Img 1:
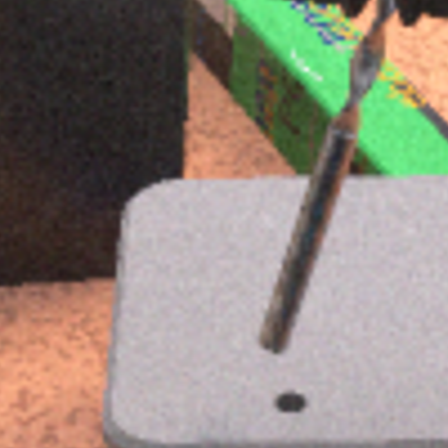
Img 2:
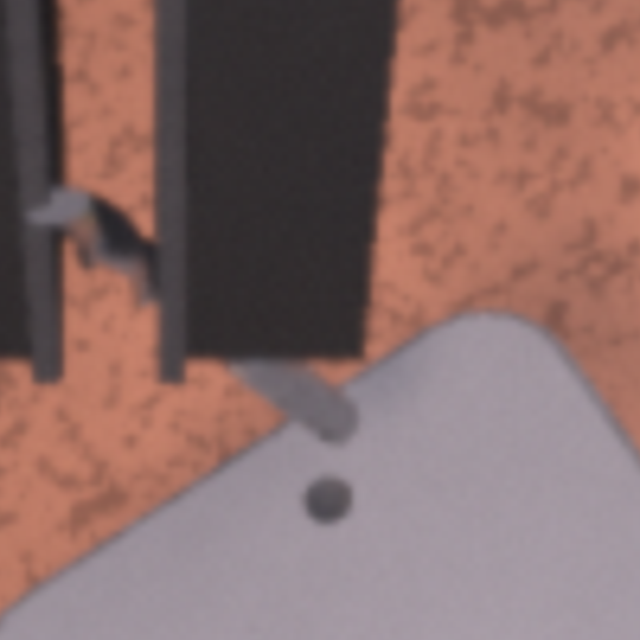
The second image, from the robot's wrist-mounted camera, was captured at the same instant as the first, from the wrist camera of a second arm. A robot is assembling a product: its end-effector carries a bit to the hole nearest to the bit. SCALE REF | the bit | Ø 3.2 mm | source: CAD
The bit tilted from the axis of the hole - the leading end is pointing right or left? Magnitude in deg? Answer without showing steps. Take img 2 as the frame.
right, 11.8°
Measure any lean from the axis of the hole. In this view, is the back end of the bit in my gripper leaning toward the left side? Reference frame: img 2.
Yes
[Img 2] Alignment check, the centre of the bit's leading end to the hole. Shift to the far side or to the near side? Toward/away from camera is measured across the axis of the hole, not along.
near side
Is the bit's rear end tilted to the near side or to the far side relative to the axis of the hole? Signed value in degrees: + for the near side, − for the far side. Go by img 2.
17.2
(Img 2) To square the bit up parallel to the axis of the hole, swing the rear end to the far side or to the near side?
far side
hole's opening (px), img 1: [290, 402]
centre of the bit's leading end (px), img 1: [271, 346]
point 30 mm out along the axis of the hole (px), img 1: [286, 157]
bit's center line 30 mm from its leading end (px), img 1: [361, 76]
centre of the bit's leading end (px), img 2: [338, 420]
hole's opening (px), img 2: [328, 500]
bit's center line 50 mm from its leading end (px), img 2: [91, 231]
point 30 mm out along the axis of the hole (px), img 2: [290, 249]
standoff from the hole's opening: 7.9 mm
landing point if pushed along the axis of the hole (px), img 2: [345, 478]
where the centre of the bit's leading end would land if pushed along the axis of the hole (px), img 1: [272, 407]
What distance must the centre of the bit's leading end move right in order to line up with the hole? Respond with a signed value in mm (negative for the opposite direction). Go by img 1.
1.9
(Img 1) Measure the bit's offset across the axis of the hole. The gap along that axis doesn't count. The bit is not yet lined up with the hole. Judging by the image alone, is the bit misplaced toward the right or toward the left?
Toward the left
